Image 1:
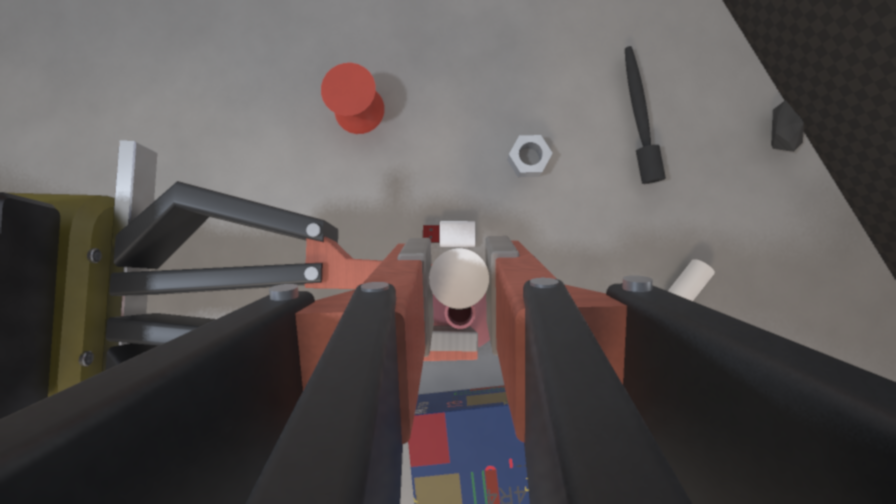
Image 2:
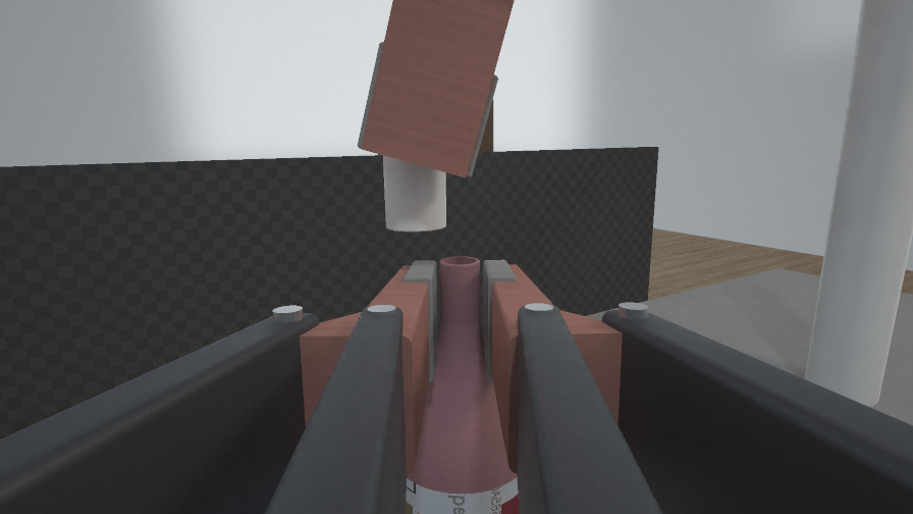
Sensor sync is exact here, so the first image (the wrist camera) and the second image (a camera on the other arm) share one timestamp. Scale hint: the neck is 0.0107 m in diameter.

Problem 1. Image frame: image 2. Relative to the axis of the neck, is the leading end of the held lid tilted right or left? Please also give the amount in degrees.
0 degrees
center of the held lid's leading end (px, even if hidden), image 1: [459, 280]
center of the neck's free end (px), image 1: [460, 313]
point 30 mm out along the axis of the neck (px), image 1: [460, 318]
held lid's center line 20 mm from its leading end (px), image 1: [459, 279]
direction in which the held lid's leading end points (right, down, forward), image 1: [0.02, 0.08, 1.00]
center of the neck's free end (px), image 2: [459, 260]
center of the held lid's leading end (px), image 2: [416, 226]
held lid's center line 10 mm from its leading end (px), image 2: [415, 188]
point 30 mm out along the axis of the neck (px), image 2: [458, 145]
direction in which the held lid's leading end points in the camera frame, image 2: [0.01, 0.97, 0.23]
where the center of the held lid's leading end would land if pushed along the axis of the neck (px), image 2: [417, 261]
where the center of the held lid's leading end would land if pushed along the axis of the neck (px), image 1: [459, 280]

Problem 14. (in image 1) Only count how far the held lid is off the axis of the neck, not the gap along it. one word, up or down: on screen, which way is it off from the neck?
up
